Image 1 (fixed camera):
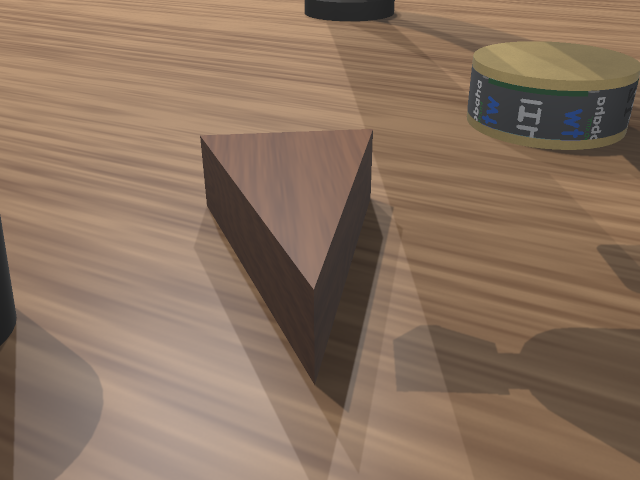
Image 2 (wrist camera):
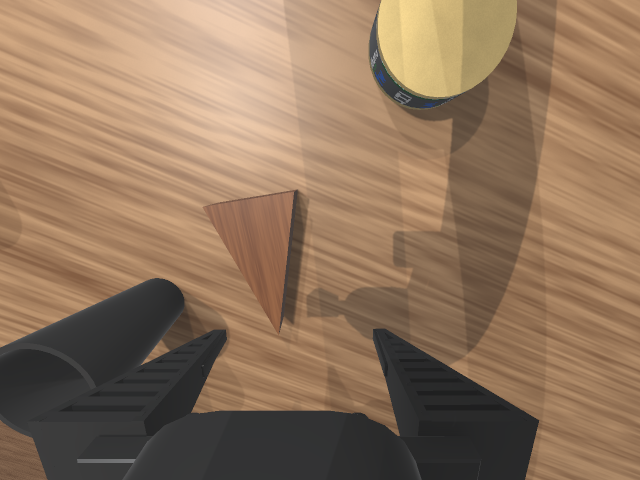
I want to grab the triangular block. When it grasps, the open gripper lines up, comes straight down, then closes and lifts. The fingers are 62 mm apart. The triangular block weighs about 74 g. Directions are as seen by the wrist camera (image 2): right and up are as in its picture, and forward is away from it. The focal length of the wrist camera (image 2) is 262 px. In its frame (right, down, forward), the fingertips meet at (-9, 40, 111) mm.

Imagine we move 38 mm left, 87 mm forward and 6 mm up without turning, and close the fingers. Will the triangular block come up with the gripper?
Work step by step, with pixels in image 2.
Open fingertips: (216, 284) and (298, 284)
Their height above the table: 41 mm
Way in: clear.
Between the pads: nothing. They close 10 mm short of it.
Answer: No.

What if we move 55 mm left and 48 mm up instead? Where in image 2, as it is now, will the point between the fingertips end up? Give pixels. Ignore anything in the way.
(170, 221)

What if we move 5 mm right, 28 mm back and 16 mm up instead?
(309, 316)

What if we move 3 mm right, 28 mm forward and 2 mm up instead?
(308, 310)

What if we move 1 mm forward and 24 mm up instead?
(299, 277)

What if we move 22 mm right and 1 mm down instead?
(351, 336)

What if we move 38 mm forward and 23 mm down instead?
(304, 349)

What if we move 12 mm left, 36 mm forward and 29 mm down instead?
(283, 362)
